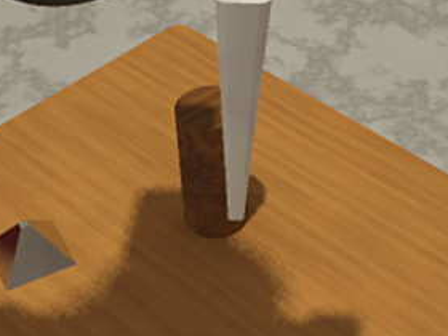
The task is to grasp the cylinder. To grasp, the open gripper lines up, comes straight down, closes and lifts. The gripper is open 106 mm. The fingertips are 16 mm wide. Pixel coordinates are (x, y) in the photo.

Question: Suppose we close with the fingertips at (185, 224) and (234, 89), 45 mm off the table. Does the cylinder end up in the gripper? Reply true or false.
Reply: true
